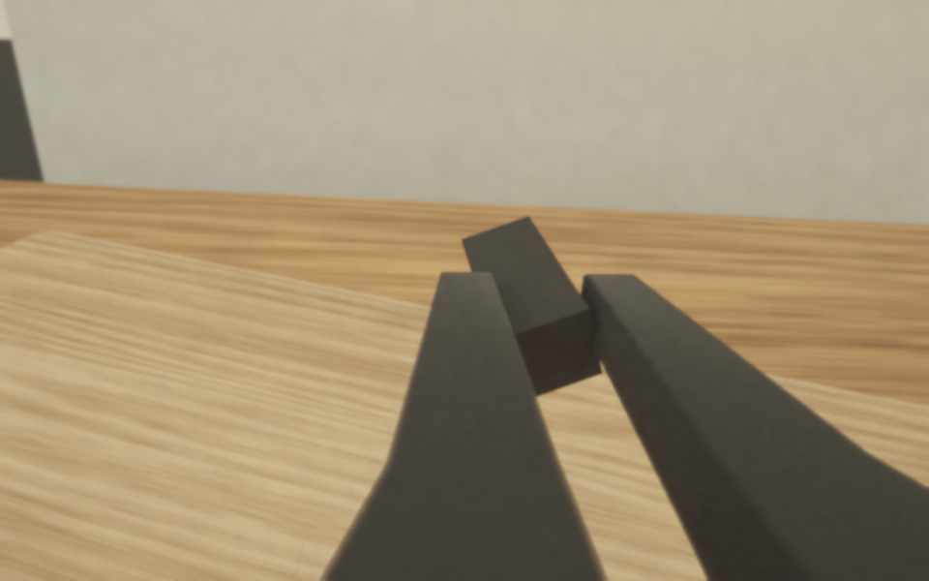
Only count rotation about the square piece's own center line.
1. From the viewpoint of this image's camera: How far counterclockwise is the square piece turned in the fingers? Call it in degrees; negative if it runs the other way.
19

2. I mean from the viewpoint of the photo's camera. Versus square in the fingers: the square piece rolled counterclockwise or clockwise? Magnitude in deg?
Counterclockwise, 19°

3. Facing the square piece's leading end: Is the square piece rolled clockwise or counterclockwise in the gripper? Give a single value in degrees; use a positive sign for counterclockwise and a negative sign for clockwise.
-19
